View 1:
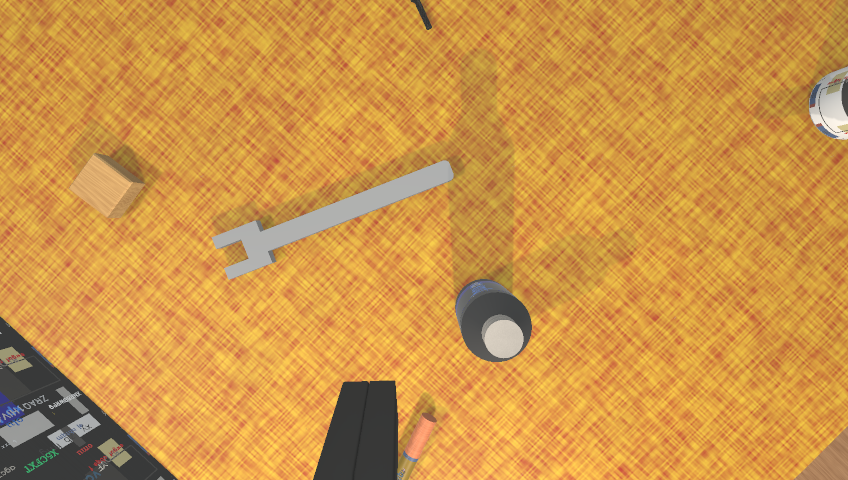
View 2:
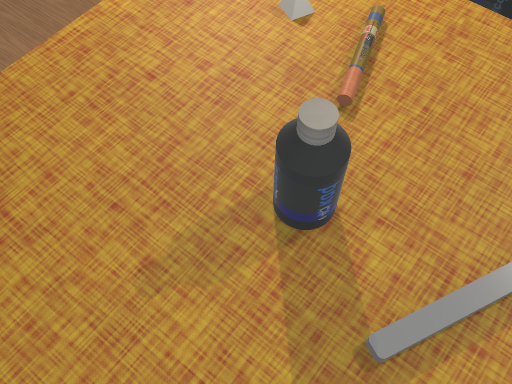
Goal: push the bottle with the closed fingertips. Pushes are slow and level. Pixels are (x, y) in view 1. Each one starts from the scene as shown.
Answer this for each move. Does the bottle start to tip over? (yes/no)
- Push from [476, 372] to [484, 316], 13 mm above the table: no
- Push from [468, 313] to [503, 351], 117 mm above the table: yes
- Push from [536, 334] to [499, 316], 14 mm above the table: no
